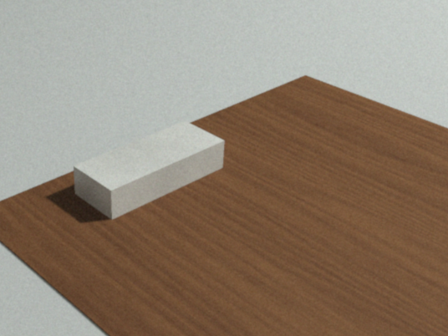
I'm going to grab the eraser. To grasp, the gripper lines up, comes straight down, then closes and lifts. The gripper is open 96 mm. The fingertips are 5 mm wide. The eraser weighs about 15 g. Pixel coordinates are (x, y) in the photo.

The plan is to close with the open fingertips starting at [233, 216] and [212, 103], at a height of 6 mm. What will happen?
It slips out as the fingers close.
